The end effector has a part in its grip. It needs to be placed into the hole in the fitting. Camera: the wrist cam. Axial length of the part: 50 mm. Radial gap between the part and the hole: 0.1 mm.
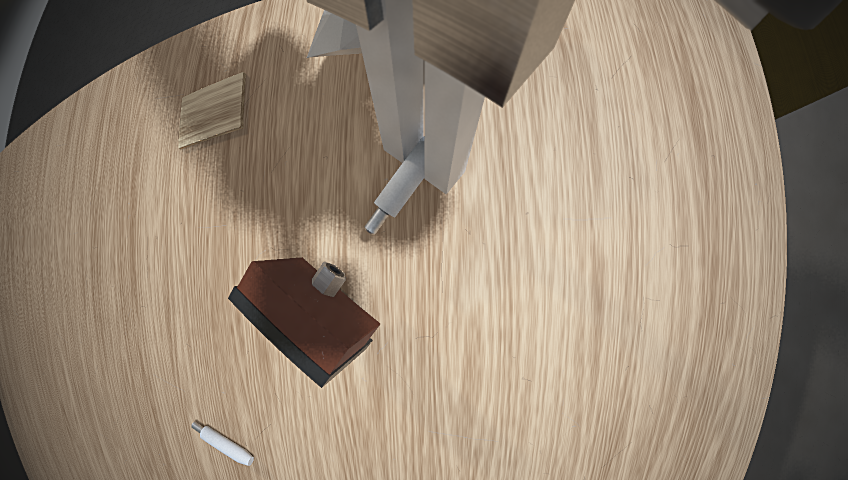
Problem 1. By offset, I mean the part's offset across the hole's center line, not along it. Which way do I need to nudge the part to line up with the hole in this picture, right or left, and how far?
Left, 2 mm

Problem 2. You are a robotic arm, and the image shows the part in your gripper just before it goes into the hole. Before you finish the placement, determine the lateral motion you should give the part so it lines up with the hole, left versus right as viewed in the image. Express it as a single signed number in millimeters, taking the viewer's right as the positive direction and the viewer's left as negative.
-2 mm

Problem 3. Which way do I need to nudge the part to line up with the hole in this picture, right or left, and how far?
Left, 2 mm
